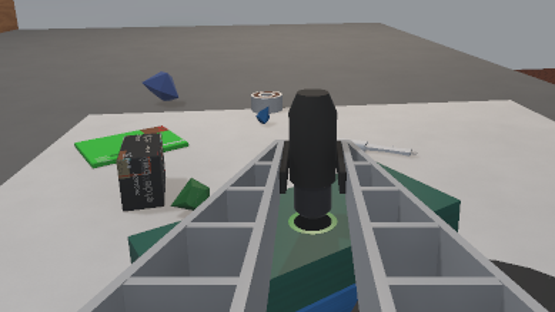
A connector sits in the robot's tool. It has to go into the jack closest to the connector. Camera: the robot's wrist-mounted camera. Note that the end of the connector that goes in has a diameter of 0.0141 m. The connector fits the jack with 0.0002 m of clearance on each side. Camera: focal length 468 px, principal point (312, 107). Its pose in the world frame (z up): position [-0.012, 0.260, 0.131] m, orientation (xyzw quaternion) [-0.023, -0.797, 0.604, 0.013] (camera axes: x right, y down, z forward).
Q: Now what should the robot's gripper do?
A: It's lined up and straight, so slide it straight in.
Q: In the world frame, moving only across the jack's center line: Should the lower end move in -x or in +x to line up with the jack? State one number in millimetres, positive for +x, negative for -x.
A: 0.0
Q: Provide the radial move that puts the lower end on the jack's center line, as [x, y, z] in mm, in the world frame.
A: [0.0, 0.0, 0.0]
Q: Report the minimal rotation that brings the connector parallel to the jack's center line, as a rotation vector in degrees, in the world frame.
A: [0, 0, 0]
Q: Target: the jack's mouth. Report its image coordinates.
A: (312, 221)
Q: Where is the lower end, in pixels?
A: (312, 212)
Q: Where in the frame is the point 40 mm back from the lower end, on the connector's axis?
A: (312, 110)
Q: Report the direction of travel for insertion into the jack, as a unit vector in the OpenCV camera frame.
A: [0.01, 0.96, 0.27]
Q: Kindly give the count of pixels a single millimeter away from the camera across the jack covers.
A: 1.3
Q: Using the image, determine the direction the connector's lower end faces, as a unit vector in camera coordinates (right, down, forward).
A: [0.00, 0.96, 0.27]
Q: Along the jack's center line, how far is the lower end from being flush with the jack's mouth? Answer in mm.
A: 3.8 mm
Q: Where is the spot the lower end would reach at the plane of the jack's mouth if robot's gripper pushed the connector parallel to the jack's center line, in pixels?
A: (312, 221)
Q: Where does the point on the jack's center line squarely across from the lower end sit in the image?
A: (312, 212)
